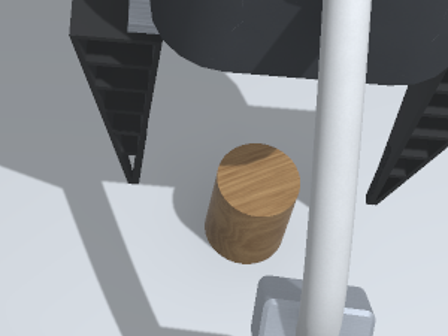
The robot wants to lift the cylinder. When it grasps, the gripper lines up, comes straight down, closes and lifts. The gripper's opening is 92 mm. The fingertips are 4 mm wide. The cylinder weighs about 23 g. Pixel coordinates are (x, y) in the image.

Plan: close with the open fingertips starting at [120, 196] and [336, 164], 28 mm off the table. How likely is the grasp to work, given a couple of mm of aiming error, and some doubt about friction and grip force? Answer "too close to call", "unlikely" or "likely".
too close to call
